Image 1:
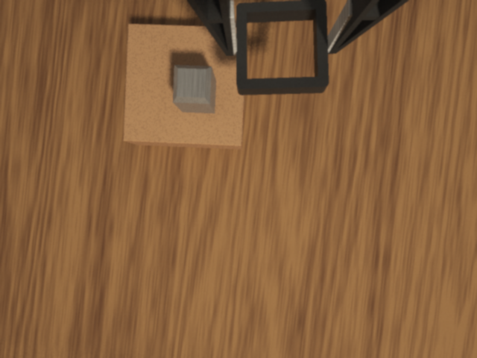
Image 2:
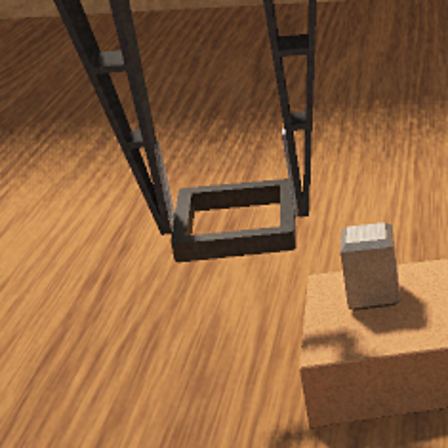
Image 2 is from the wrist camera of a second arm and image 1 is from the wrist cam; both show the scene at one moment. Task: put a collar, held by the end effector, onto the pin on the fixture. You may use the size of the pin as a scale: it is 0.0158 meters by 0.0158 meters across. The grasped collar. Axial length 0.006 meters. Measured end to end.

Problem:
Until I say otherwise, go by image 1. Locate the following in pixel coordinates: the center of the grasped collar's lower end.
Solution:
(280, 52)
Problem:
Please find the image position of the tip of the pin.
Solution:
(191, 82)
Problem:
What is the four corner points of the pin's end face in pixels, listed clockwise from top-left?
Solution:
(177, 68), (206, 69), (204, 97), (176, 96)
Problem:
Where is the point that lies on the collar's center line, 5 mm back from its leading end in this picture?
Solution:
(281, 45)
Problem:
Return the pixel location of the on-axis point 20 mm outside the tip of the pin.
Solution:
(180, 65)
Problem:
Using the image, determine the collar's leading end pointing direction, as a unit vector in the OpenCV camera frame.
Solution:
[0.06, 0.09, 0.99]
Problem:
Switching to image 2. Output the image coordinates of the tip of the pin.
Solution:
(366, 232)
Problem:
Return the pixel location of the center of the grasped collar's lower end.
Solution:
(237, 228)
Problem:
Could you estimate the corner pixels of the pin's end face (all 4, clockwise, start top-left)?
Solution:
(346, 226), (385, 222), (386, 238), (346, 243)
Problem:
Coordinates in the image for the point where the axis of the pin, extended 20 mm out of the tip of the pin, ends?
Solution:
(358, 173)
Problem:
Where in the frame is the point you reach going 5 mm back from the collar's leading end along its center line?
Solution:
(235, 213)
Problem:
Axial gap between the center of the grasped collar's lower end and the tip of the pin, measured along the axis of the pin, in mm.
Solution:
10.5 mm
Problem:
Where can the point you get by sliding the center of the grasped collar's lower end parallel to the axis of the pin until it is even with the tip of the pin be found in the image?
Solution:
(243, 259)
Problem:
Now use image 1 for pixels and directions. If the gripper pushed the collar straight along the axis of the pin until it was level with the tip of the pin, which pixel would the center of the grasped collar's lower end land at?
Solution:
(277, 63)
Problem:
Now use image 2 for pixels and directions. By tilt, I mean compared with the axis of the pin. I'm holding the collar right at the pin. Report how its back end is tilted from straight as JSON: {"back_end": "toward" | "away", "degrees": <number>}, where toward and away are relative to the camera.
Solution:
{"back_end": "toward", "degrees": 6}
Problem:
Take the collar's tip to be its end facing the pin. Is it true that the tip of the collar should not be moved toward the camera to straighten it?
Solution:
No
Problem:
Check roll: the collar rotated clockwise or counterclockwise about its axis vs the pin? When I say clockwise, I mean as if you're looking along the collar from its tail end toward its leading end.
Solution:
counterclockwise
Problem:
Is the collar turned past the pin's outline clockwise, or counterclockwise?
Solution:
counterclockwise
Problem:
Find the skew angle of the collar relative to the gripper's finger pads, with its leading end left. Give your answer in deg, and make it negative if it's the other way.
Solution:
2
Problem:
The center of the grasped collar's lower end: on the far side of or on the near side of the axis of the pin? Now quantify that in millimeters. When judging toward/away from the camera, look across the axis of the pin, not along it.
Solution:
5.6 mm to the near side
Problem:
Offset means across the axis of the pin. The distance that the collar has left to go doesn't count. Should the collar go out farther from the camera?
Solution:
Yes
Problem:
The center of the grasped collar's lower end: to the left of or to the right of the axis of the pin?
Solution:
left
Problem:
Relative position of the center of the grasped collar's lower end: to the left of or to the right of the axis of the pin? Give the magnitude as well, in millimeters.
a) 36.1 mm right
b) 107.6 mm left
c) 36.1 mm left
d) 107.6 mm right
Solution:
c
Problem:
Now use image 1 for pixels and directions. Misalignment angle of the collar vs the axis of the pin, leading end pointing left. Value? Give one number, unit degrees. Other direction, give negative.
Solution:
-1
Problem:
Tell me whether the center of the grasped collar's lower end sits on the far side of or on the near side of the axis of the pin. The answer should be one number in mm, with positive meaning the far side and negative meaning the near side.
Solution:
3.3
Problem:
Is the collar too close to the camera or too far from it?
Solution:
Too far
